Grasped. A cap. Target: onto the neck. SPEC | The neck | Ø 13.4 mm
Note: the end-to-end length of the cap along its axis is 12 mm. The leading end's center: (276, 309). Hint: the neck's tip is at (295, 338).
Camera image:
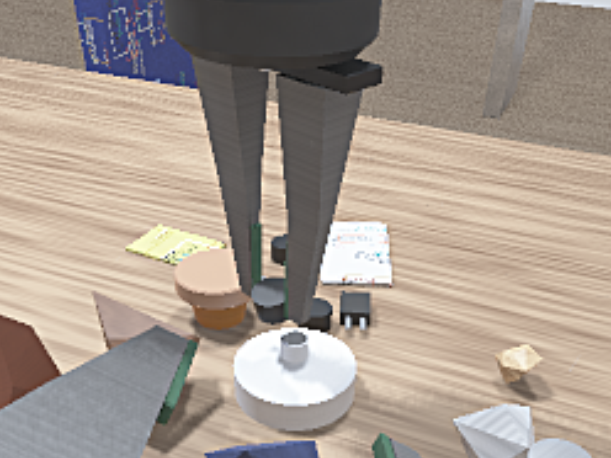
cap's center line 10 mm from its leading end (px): (272, 294)
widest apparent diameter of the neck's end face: 28 px
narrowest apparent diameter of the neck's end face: 17 px
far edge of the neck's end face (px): (295, 329)
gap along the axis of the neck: 13.6 mm
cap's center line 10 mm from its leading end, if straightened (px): (276, 291)
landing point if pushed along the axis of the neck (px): (277, 333)
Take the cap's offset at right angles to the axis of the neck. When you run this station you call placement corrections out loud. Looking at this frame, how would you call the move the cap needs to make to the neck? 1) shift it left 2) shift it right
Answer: 2
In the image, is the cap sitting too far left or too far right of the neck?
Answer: Left
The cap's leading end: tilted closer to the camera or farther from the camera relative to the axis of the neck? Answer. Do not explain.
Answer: farther
